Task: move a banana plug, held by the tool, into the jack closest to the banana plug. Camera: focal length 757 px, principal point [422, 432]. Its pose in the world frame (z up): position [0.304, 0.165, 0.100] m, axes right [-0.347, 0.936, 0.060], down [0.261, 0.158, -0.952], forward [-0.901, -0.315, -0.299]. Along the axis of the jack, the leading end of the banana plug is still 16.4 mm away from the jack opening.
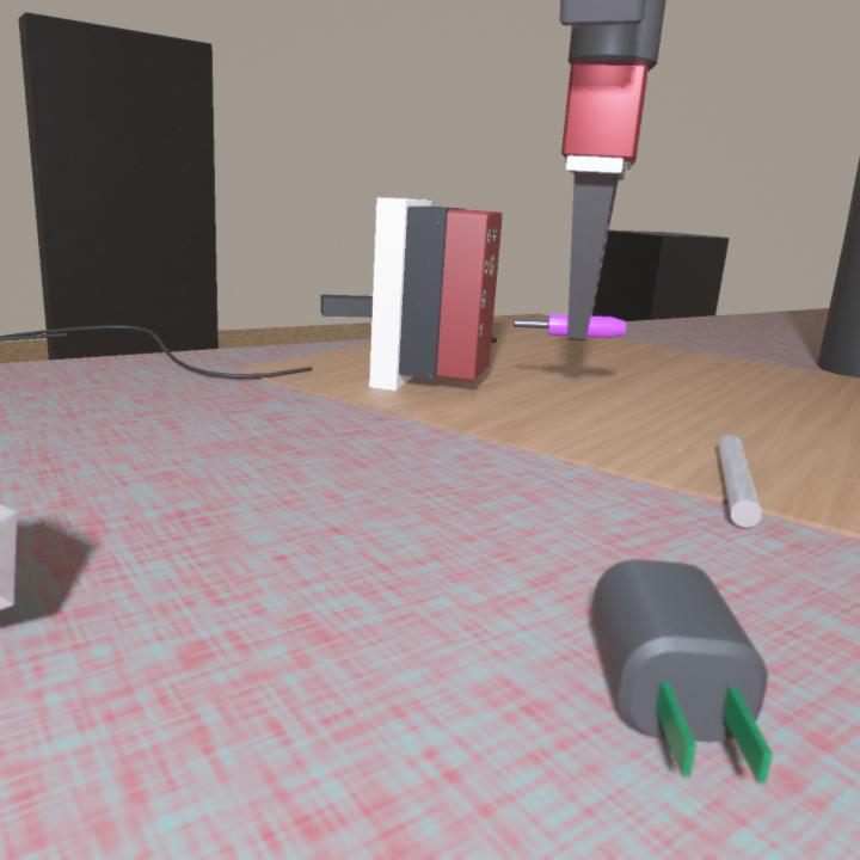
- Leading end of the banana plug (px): [513, 323]
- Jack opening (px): [481, 330]
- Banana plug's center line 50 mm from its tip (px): [612, 327]
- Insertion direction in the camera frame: [-0.96, -0.13, 0.23]
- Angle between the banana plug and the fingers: 88 degrees
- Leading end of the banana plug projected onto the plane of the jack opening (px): [482, 319]
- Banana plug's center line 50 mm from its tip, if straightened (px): [612, 333]

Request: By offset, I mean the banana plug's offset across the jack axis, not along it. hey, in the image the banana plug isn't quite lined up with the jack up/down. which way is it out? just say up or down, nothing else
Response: up

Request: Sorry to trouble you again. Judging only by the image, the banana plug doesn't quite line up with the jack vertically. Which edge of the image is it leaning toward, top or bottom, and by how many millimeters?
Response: Top, 5.2 mm

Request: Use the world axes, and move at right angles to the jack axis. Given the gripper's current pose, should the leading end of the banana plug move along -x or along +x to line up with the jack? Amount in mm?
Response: Unclear from this view: somewhere between 8.0 mm -x and 4.0 mm +x. I'd look again from closer, or from another side.

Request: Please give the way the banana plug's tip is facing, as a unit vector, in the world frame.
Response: [0.25, -0.97, -0.03]

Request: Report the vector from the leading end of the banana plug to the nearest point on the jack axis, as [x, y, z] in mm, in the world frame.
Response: [0.4, 0.0, -5.2]

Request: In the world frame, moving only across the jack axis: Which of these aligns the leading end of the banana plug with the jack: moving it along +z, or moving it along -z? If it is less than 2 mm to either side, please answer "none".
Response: -z

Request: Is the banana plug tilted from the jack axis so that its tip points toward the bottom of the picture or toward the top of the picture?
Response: Down

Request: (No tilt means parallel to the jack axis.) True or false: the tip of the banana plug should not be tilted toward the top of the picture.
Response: False

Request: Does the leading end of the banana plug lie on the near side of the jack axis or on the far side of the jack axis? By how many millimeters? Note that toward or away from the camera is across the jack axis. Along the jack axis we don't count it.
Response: Unclear from this view: probably between 13.0 mm to the near side and 3.0 mm to the far side. I'd look again from closer, or from another side.

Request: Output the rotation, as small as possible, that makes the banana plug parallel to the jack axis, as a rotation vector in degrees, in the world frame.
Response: [-2, 0, -9]
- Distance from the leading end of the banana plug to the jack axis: 5.3 mm
